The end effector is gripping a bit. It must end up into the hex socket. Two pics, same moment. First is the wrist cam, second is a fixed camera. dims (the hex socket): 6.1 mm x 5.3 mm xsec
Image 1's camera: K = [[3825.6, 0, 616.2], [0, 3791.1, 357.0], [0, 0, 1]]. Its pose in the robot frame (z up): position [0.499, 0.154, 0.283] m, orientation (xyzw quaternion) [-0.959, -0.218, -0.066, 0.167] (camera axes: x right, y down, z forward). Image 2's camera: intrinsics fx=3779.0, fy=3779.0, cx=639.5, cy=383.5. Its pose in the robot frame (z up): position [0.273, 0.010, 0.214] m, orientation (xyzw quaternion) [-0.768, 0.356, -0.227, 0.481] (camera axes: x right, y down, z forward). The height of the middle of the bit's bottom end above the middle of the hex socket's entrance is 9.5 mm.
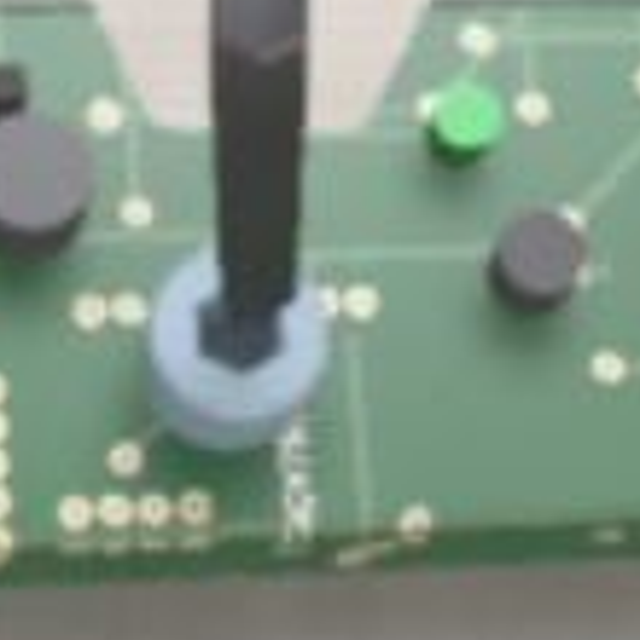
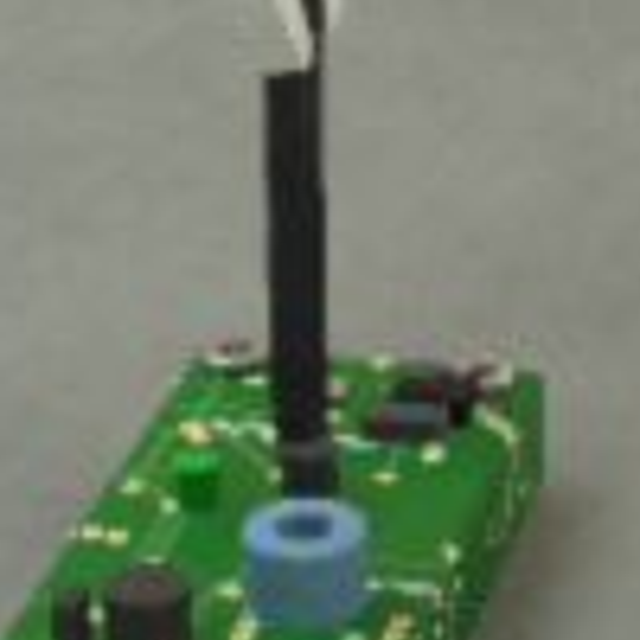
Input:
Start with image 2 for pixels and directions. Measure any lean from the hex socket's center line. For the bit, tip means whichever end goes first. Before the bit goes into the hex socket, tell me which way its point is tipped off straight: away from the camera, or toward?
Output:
Away
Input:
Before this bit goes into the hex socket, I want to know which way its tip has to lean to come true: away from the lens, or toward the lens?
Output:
Toward the lens
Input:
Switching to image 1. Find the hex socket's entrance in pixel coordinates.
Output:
(239, 329)
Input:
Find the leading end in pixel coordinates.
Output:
(258, 281)
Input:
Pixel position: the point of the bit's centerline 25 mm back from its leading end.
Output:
(258, 163)
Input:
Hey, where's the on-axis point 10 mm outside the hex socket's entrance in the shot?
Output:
(257, 281)
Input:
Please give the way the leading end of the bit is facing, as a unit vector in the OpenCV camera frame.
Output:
[-0.09, 0.24, 0.97]
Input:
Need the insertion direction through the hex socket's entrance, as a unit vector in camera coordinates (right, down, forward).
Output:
[-0.20, 0.29, 0.94]
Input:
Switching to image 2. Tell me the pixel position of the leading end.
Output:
(300, 431)
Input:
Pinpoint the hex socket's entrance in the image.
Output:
(304, 524)
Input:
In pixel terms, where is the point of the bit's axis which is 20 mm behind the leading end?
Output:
(295, 242)
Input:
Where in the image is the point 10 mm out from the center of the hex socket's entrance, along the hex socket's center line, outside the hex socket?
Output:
(301, 427)
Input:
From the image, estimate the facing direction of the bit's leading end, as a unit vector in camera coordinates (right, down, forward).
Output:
[-0.03, 0.84, 0.54]
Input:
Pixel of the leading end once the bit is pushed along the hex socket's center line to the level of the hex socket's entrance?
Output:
(303, 524)
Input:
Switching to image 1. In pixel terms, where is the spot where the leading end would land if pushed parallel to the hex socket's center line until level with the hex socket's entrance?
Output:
(241, 327)
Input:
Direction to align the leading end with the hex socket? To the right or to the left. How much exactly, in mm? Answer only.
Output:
0 mm
